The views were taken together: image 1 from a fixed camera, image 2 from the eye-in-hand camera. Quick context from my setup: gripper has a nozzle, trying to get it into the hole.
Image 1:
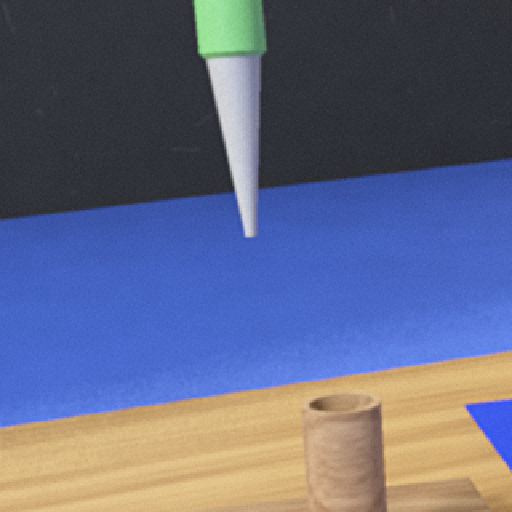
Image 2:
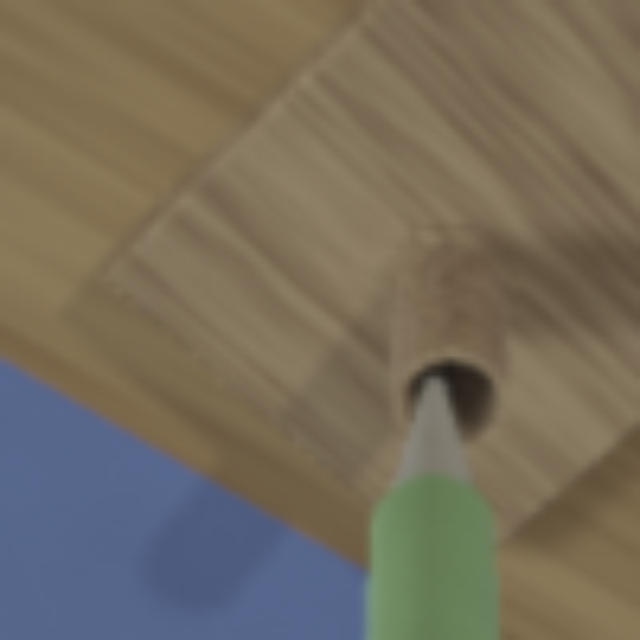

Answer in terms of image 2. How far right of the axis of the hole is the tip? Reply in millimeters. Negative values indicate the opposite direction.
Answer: -1.8
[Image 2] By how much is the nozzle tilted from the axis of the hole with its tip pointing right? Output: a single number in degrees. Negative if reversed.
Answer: 0.0
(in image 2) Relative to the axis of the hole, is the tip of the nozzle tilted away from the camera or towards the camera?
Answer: Away
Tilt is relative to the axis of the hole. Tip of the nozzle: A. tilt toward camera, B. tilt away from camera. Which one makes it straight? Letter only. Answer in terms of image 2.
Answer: A
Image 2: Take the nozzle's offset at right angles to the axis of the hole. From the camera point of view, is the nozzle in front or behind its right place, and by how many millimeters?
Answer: In front, 16.5 mm
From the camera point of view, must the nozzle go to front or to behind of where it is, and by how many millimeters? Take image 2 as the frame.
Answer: To behind, 16.5 mm
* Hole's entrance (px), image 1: (341, 402)
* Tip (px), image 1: (251, 236)
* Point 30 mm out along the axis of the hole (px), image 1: (331, 232)
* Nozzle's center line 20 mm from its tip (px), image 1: (240, 122)
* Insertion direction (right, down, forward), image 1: [0.04, 0.99, 0.14]
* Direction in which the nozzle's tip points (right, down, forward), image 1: [0.07, 0.99, 0.12]
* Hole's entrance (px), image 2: (451, 403)
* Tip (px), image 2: (434, 386)
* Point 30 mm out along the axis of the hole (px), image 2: (452, 529)
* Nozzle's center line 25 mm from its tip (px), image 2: (433, 493)
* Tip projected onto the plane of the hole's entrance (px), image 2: (434, 273)
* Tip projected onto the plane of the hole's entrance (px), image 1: (262, 395)
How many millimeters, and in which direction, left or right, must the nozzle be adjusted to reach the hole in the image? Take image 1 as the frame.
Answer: 13.7 mm, right
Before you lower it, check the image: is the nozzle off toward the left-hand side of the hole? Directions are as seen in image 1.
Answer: Yes
